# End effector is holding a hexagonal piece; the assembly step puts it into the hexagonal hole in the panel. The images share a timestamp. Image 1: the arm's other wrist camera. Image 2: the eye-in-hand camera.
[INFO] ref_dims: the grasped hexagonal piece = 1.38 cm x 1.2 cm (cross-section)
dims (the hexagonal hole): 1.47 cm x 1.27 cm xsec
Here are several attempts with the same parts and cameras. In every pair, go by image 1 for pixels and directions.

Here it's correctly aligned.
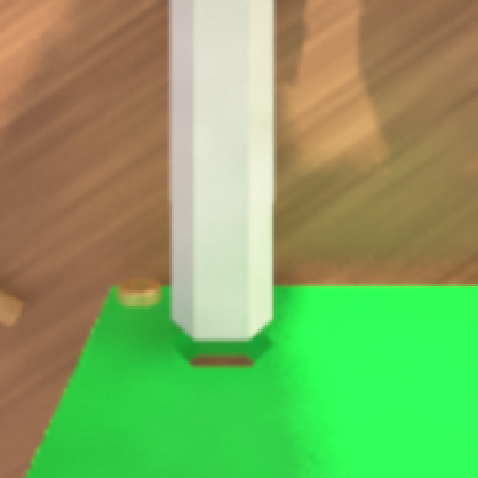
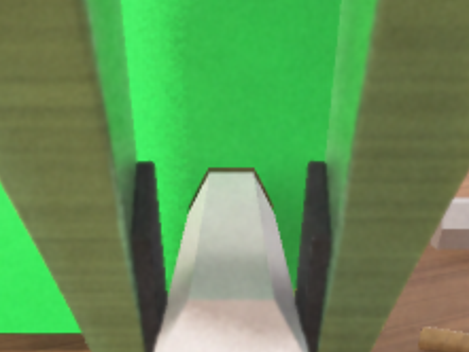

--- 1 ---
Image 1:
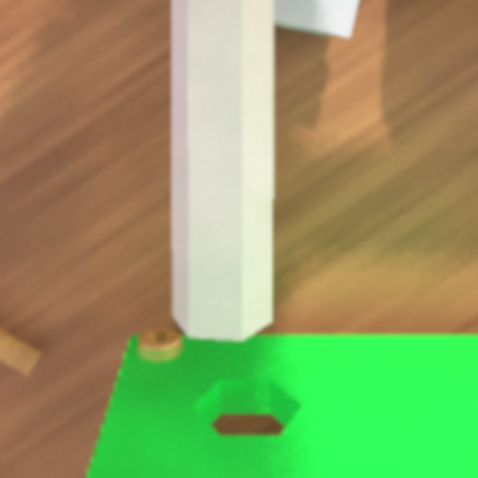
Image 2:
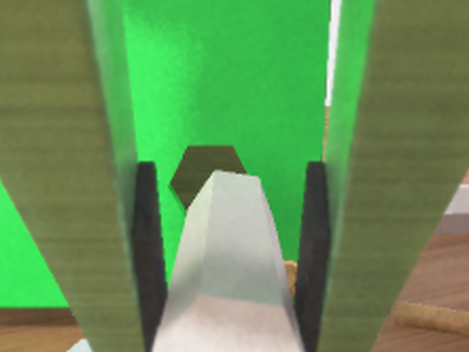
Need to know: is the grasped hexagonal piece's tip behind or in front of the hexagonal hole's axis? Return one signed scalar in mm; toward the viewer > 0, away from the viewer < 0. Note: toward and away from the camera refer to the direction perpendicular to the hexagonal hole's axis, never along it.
-2.4
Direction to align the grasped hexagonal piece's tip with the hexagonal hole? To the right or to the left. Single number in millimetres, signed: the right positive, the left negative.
3.5
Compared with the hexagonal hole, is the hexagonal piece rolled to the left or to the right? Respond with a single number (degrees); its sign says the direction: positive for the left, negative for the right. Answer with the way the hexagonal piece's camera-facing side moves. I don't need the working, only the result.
7.8
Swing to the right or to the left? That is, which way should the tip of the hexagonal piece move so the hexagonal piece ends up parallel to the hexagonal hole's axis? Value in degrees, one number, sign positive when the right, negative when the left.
0.0
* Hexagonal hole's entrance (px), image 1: (247,405)
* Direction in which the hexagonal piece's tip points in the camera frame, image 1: [0.00, 1.00, 0.05]
